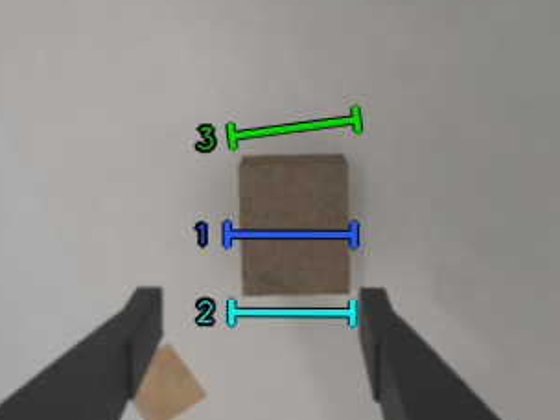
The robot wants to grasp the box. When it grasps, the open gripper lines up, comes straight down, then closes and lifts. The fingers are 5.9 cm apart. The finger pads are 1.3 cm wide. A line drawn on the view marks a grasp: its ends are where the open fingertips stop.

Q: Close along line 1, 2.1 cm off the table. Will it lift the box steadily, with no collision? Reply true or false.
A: true
